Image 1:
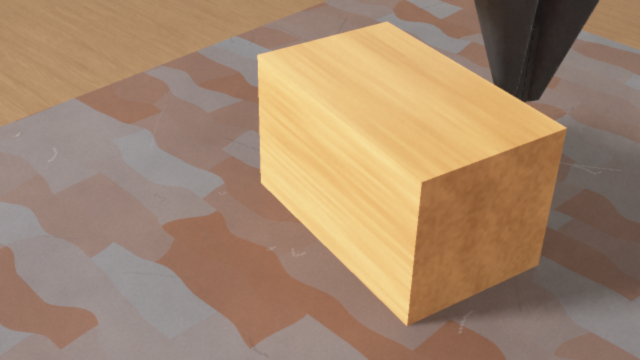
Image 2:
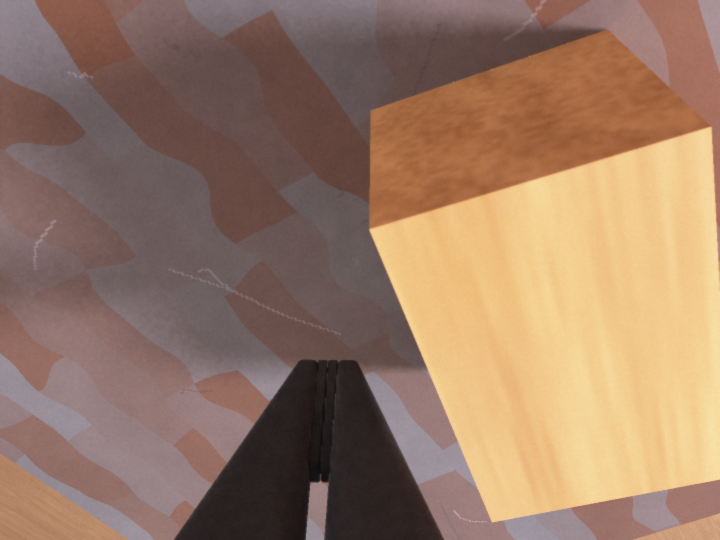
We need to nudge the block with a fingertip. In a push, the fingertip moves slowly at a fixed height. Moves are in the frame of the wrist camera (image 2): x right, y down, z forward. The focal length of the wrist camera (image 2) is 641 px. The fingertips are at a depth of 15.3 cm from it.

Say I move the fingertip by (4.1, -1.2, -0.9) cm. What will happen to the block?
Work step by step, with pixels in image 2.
The push goes from (328, 368) to (508, 322).
In image 2, it goes mostly right.
The center of mass is at (546, 290). Projected to the push's height, it's at (553, 311).
The push's line passes through the center of mass.
Pushing right, through the center of mass, slides it with almost no turn.
Answer: It slides along with almost no turn.

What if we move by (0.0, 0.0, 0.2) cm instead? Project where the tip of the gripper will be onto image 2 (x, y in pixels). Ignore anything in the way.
(328, 367)

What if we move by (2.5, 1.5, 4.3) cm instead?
(415, 396)
